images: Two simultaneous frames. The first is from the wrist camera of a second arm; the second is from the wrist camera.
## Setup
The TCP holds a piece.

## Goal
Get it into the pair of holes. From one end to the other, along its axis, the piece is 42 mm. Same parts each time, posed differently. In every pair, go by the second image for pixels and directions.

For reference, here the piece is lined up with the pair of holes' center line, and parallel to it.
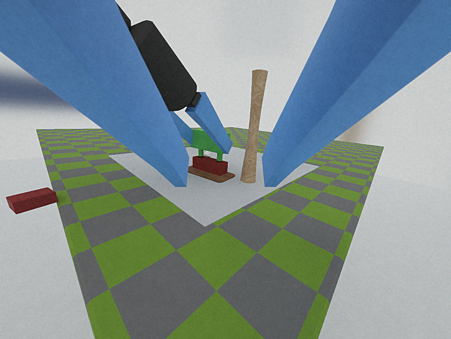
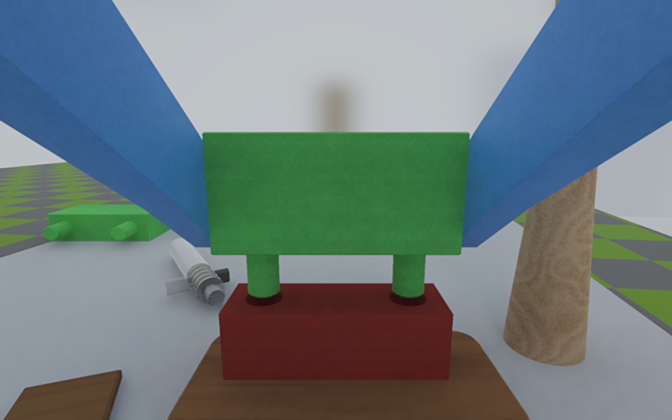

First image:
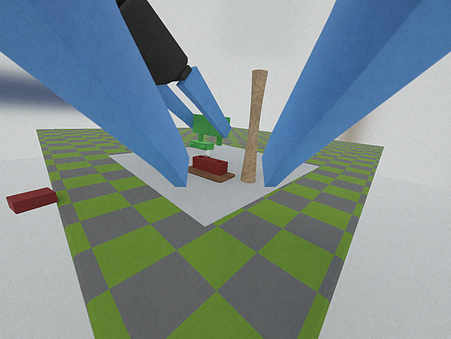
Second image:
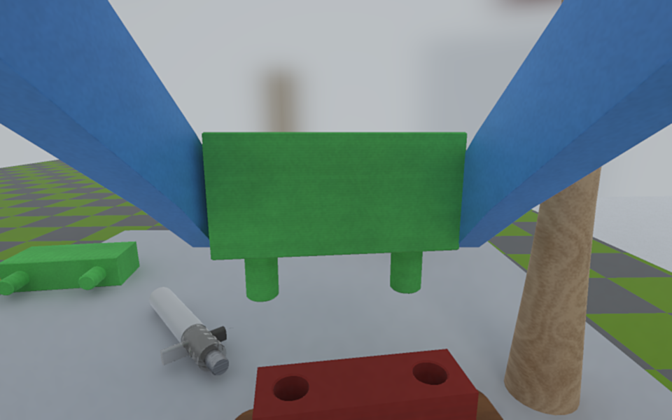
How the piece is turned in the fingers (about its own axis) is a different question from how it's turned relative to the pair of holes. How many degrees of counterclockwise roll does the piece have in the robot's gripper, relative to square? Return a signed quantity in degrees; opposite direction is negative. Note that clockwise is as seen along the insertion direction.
7
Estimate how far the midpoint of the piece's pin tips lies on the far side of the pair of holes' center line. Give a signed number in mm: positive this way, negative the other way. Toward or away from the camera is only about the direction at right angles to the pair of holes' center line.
4.1
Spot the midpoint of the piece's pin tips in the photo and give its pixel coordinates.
(335, 291)
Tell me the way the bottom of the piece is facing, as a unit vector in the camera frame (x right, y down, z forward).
[0.00, 0.98, 0.21]

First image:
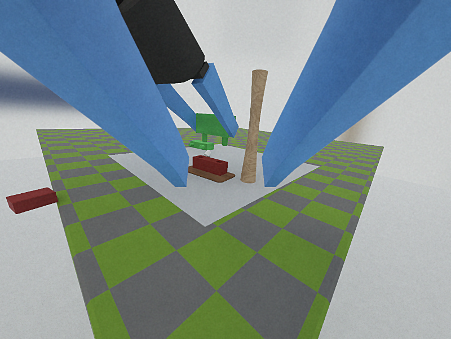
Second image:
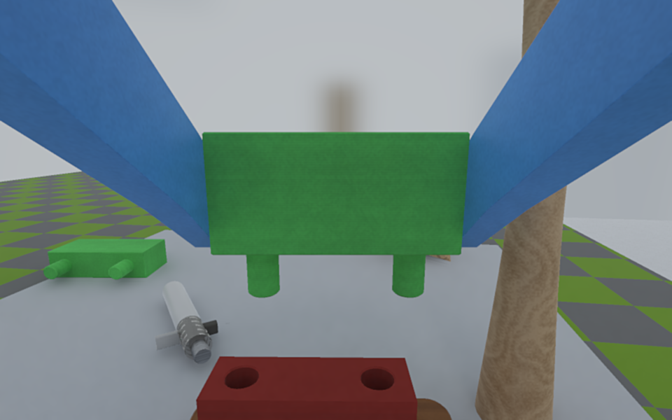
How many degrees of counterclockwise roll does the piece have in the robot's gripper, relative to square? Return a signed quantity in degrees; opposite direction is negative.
0
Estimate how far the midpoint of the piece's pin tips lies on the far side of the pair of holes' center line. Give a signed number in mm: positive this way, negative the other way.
-0.6
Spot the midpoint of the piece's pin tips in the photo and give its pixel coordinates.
(336, 291)
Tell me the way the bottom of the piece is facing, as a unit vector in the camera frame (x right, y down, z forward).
[0.00, 0.98, 0.21]
